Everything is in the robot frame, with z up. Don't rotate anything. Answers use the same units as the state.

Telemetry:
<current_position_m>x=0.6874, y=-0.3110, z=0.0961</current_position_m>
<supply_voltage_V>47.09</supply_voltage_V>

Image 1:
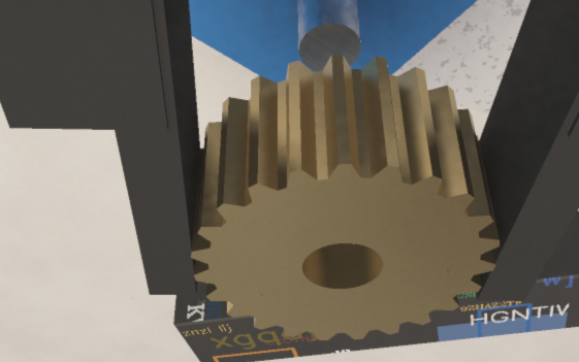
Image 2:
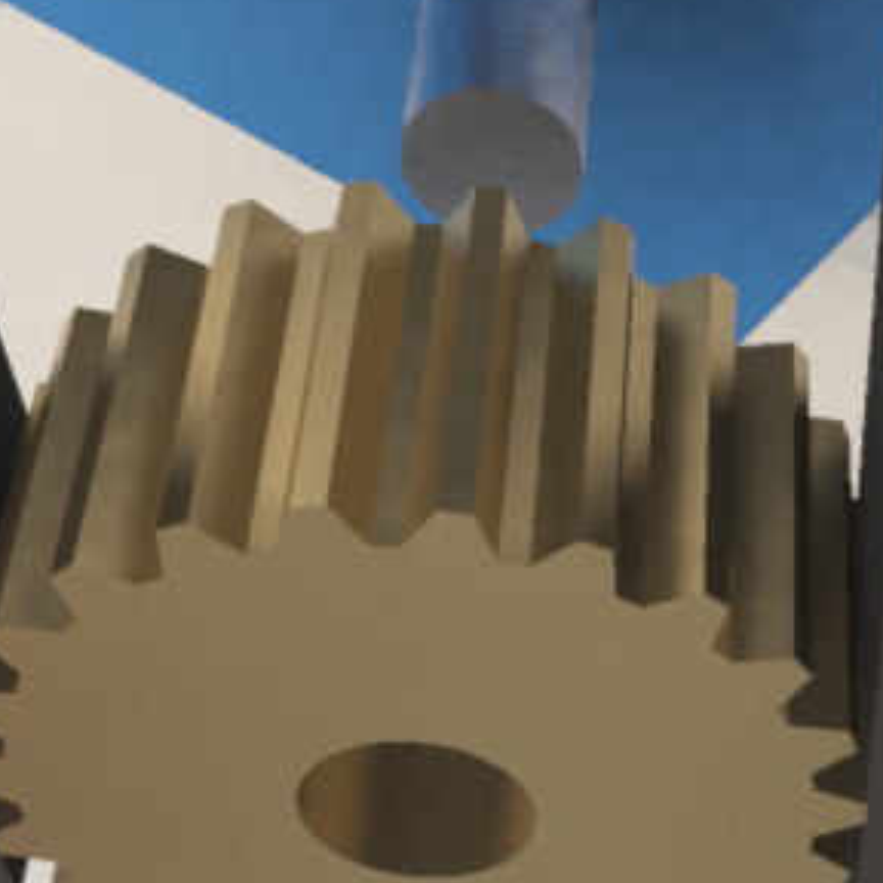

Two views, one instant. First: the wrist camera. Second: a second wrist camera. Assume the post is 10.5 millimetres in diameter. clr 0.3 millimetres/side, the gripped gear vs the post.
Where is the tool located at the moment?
x=0.6874, y=-0.3110, z=0.0961
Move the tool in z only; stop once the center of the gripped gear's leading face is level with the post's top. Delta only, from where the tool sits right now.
x=0.0000, y=0.0000, z=-0.0263
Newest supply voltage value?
47.09 V
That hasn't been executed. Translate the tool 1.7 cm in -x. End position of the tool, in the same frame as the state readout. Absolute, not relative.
x=0.6704, y=-0.3110, z=0.0961
